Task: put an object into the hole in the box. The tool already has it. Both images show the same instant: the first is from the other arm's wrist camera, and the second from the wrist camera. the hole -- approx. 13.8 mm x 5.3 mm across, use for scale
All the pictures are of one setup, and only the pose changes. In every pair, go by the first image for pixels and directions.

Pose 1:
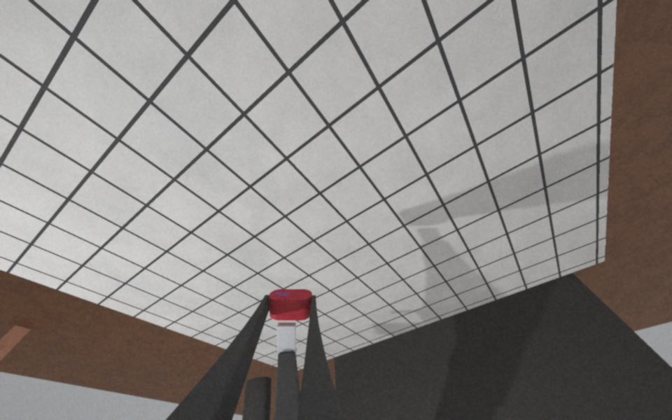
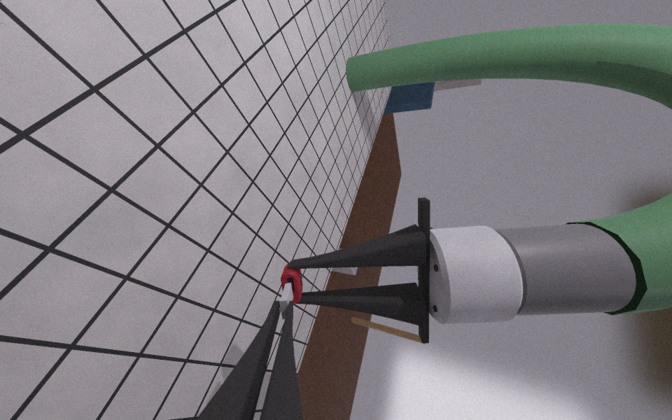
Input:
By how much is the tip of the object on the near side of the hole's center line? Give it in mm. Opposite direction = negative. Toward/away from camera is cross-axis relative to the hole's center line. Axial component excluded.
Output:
-0.2
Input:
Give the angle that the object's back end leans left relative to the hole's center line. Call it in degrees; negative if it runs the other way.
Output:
0

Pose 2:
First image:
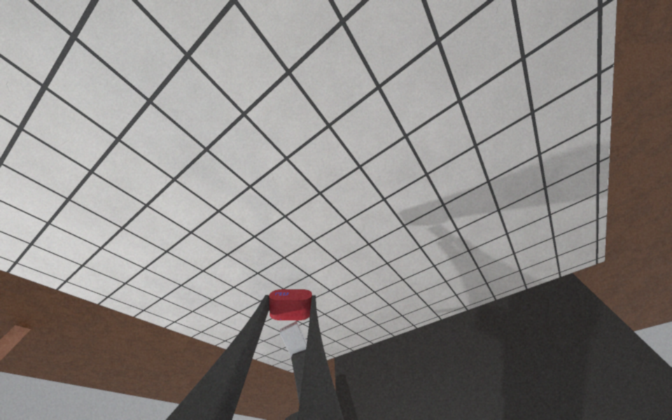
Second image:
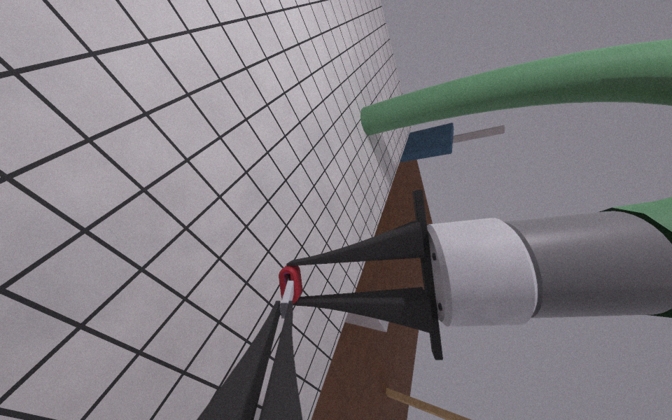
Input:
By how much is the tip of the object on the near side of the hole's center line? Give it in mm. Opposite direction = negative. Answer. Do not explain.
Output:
3.9
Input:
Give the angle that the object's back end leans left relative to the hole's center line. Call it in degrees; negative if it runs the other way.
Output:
-22

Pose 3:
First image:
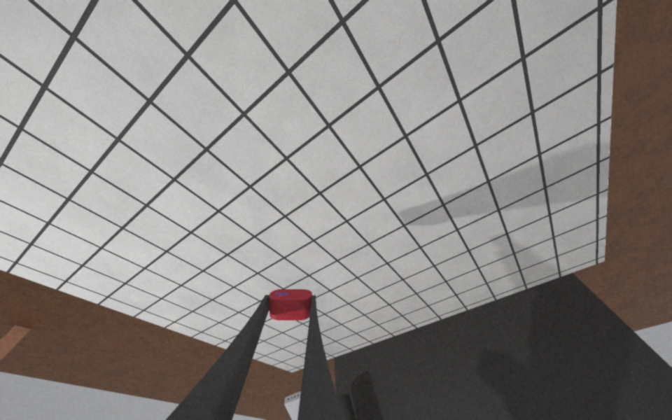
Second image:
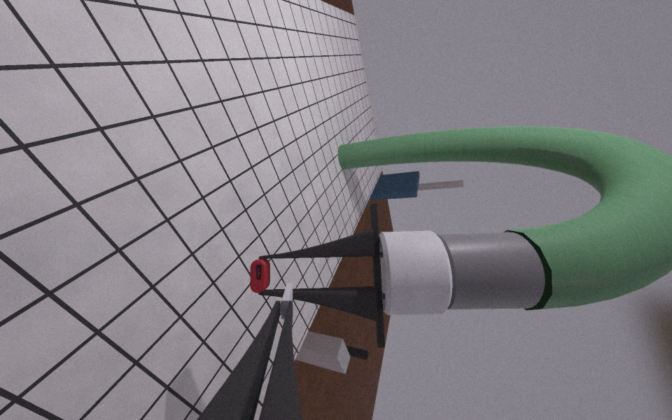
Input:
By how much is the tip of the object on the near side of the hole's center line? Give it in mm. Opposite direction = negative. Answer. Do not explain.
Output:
33.9
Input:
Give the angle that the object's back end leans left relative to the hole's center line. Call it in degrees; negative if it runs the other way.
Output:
-22

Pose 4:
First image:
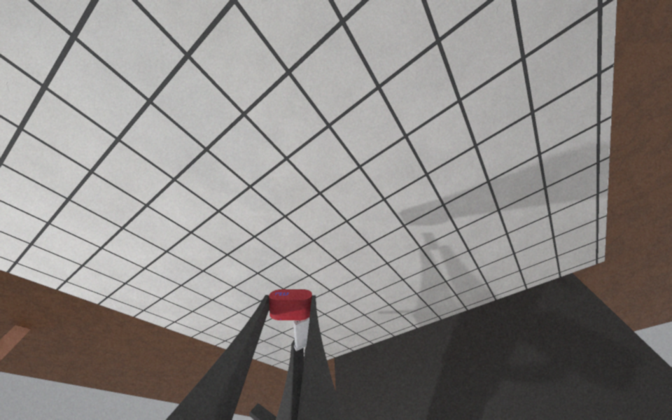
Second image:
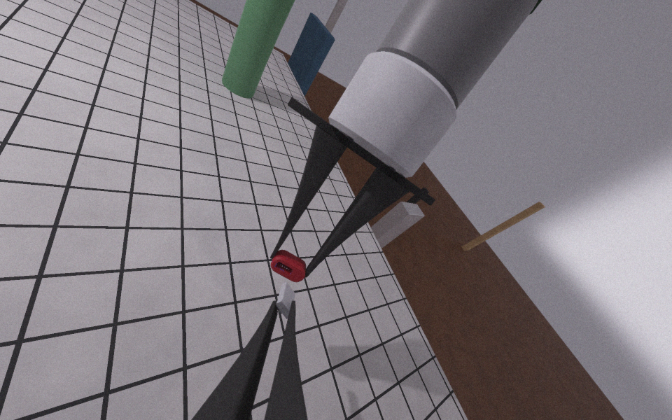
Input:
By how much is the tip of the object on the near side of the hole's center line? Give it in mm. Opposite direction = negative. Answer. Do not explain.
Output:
-7.0
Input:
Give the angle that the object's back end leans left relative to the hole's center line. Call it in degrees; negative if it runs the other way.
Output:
-3

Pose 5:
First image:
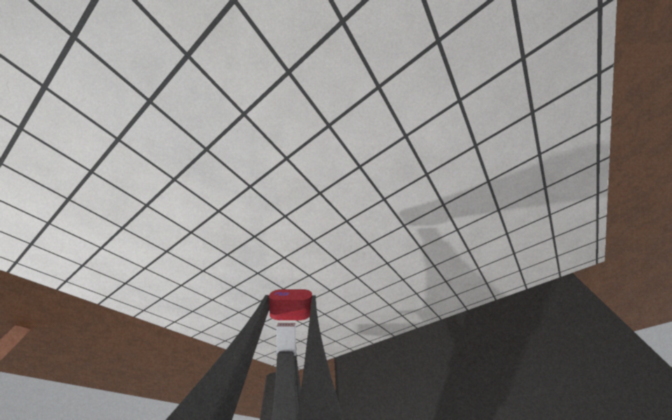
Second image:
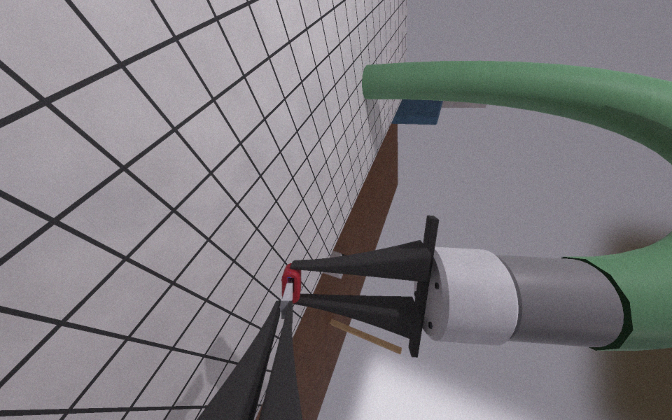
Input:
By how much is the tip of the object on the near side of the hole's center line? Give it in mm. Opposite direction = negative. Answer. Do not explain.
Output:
0.0
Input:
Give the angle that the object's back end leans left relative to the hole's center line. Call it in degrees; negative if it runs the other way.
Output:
0
